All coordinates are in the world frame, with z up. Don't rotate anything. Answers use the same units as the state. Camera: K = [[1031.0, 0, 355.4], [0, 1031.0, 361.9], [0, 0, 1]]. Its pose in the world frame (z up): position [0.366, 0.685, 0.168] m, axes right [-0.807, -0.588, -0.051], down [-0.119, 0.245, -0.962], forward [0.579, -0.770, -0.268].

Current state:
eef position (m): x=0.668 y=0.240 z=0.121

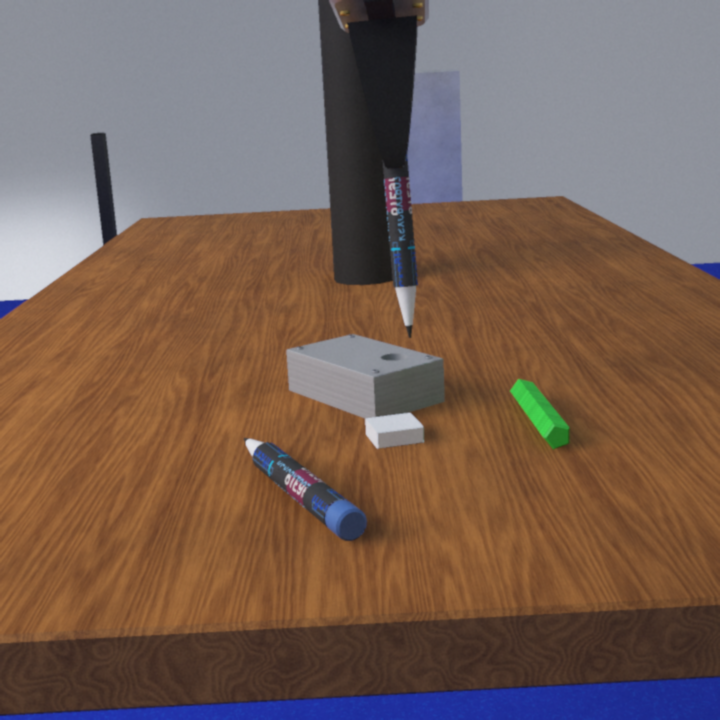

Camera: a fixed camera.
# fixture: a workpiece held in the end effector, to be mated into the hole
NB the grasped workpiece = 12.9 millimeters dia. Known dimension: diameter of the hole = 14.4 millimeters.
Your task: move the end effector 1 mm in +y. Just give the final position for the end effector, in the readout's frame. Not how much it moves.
x=0.668 y=0.241 z=0.121
